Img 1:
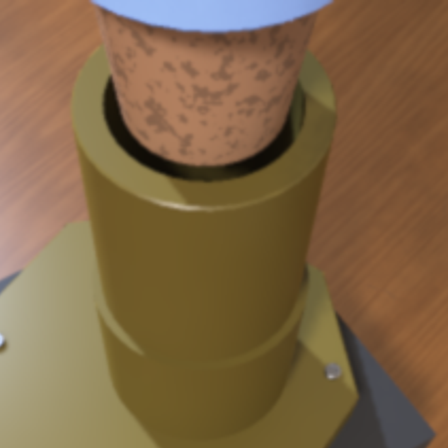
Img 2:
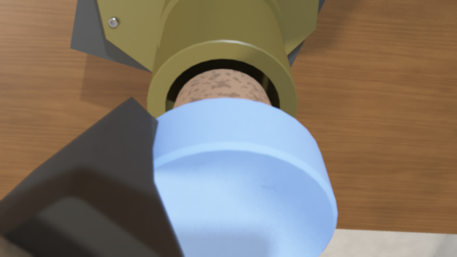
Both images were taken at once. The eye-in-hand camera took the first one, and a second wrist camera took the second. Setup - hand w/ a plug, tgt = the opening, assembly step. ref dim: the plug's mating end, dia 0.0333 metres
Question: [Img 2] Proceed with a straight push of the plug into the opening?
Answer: Yes. It's lined up and straight, so push it straight in.
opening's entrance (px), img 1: [204, 102]
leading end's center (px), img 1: [204, 101]
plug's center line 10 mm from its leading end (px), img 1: [205, 44]
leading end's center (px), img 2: [222, 110]
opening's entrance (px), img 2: [222, 110]
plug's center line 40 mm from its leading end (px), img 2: [225, 214]
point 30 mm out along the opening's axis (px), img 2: [224, 182]
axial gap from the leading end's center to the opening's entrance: 0 mm
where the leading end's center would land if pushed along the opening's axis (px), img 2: [222, 110]
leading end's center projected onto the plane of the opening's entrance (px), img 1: [204, 102]
